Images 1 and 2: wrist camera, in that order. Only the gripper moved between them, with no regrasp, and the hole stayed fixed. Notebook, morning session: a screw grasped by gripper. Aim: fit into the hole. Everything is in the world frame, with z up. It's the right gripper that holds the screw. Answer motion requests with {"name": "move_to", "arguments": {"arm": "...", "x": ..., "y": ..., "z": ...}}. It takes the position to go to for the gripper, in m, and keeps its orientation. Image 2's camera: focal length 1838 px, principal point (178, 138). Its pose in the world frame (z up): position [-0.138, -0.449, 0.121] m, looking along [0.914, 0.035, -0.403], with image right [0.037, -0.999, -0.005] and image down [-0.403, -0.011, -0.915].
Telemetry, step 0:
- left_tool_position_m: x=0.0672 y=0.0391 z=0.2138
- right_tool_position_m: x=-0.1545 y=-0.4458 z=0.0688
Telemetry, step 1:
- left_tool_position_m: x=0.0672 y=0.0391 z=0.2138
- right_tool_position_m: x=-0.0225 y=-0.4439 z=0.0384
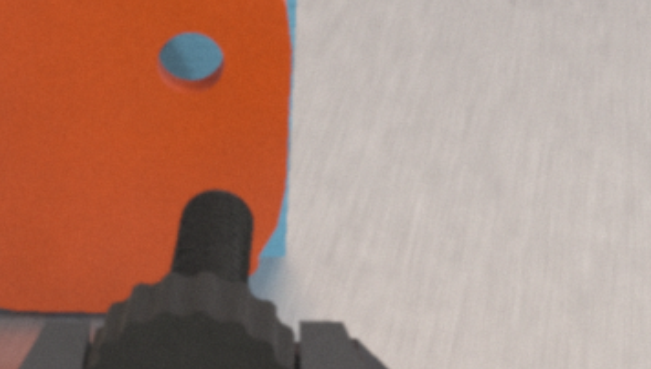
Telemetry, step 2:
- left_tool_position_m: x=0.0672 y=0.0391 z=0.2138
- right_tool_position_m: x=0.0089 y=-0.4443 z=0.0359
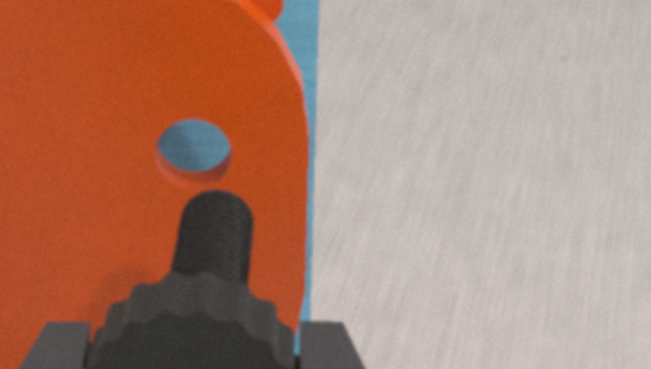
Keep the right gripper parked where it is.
{"name": "move_to", "arguments": {"arm": "right", "x": 0.0089, "y": -0.4443, "z": 0.0359}}
